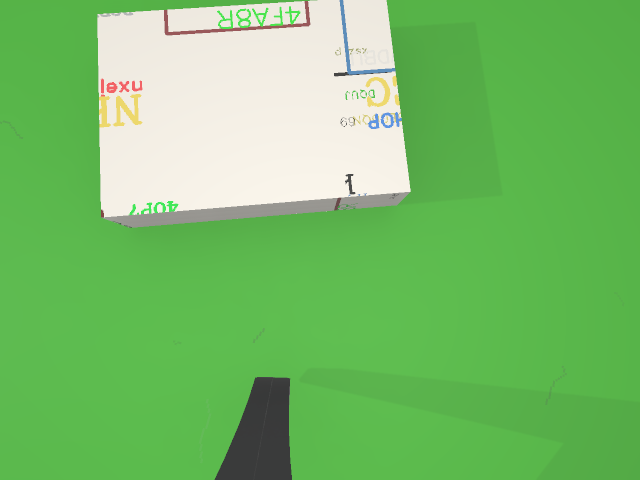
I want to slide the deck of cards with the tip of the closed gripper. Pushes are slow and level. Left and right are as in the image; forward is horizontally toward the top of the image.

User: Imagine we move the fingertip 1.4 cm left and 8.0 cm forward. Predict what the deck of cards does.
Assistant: It slides, and turns clockwise by about 10° (seen from above).

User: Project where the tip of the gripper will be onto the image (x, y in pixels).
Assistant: (236, 130)

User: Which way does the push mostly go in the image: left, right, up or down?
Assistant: up

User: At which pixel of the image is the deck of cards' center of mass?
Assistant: (254, 114)
